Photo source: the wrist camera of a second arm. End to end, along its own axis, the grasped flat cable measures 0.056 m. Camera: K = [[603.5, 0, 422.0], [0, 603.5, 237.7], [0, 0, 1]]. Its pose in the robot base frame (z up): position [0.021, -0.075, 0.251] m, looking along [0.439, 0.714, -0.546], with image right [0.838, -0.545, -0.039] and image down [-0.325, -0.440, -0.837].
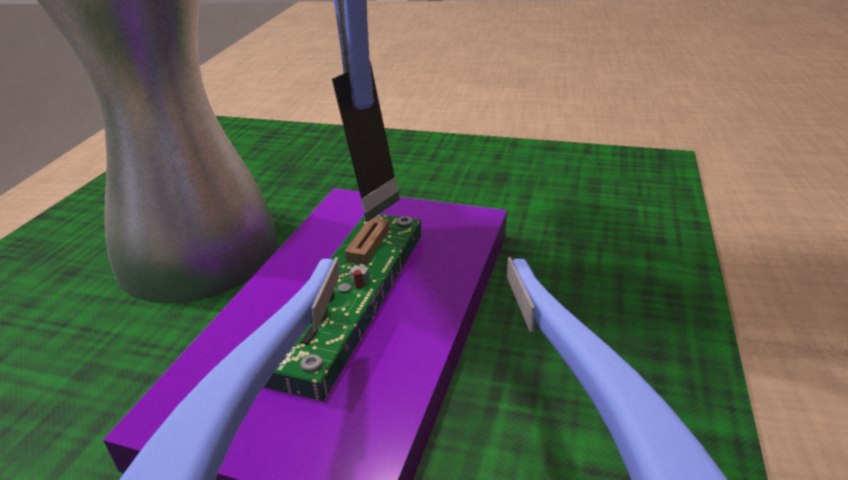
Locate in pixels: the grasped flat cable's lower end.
[383, 210]
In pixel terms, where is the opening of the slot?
[367, 234]
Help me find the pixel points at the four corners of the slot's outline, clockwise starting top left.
[374, 222], [378, 222], [360, 248], [355, 247]
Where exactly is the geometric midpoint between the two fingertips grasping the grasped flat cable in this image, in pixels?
[359, 103]
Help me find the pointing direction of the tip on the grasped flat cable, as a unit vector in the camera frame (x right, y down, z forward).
[0.16, 0.84, 0.51]
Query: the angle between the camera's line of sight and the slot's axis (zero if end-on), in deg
58°
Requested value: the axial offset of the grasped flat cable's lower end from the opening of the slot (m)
0.0090 m
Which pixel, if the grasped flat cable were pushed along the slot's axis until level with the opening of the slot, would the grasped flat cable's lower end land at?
[385, 229]
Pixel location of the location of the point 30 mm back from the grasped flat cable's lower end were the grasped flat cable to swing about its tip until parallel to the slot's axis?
[377, 139]
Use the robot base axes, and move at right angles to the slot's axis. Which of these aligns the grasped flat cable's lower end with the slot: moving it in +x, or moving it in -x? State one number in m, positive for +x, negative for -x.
-0.0076
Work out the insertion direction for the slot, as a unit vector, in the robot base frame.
[0.00, 0.00, -1.00]
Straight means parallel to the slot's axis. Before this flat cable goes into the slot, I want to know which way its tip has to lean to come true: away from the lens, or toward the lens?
Away from the lens
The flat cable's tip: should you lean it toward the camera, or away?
away
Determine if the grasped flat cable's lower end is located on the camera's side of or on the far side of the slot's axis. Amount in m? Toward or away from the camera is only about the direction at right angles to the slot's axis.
Far side, 0.0026 m
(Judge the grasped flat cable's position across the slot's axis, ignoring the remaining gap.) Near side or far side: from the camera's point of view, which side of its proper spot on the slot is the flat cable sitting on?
Far side
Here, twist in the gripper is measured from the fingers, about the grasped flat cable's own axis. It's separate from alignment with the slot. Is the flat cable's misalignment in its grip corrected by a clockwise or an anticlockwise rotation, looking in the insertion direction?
Clockwise
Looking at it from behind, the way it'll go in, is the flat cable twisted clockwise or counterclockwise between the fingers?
counterclockwise
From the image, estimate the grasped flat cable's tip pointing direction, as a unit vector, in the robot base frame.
[0.09, -0.10, -0.99]
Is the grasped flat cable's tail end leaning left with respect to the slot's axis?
Yes
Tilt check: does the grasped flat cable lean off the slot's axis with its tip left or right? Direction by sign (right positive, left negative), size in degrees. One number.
7
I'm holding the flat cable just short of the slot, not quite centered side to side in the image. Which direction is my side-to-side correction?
Leftward.
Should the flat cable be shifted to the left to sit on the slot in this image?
Yes
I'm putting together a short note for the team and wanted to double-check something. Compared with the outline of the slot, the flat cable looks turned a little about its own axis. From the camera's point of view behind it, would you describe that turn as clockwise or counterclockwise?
Clockwise
